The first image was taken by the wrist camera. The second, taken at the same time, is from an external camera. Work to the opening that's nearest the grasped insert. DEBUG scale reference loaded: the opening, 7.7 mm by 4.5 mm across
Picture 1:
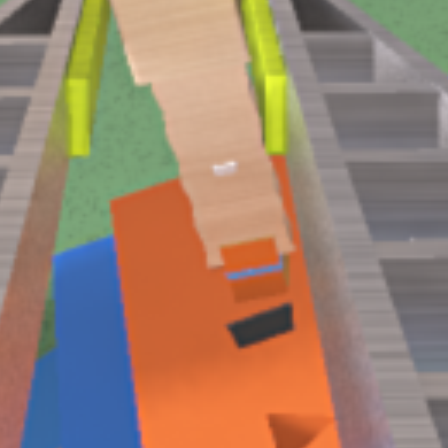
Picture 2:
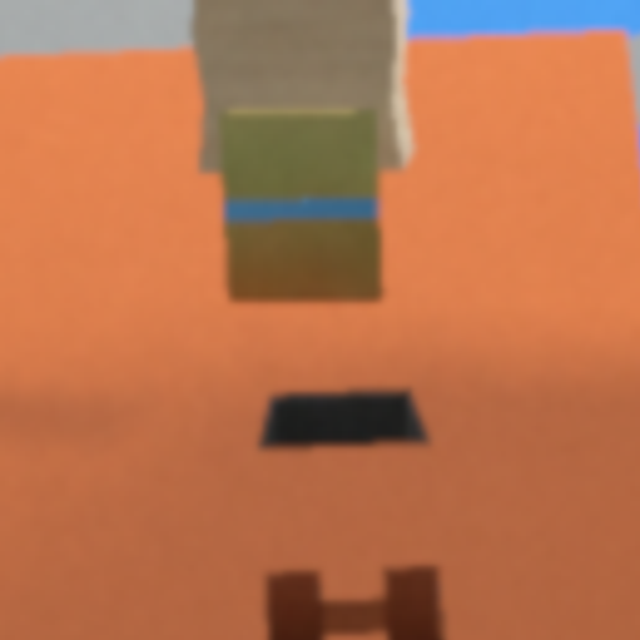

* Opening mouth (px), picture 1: (262, 326)
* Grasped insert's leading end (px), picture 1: (260, 282)
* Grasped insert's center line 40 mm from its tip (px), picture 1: (183, 14)
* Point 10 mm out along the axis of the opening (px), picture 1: (239, 252)
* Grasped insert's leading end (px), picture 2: (311, 290)
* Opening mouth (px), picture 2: (342, 418)
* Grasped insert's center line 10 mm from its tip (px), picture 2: (302, 84)
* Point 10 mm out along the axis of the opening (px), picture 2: (337, 237)
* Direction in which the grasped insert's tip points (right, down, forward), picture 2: [0.06, 0.93, 0.37]
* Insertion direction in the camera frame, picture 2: [0.06, 0.80, 0.60]
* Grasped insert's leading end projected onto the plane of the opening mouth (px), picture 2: (314, 405)
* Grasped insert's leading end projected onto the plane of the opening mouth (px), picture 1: (275, 329)
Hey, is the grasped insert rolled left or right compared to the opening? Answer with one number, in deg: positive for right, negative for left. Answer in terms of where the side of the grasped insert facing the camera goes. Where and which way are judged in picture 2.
-9
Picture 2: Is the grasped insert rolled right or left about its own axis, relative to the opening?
Left
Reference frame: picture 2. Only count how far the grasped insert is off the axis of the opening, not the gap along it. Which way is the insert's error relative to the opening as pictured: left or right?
Left
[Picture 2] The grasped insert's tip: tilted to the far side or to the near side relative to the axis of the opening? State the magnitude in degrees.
Near side, 15°
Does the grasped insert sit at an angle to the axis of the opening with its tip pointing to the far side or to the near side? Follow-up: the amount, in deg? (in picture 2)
Near side, 15°
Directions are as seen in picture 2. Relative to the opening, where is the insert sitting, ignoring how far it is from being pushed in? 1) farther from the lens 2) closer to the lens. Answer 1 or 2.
1
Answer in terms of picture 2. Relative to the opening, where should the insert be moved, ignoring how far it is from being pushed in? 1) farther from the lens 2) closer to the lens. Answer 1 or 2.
2
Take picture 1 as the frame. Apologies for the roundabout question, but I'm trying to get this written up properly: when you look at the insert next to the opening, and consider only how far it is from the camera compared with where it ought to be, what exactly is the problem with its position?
It's too close to the camera
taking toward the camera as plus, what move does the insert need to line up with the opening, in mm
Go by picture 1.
-1.3 mm
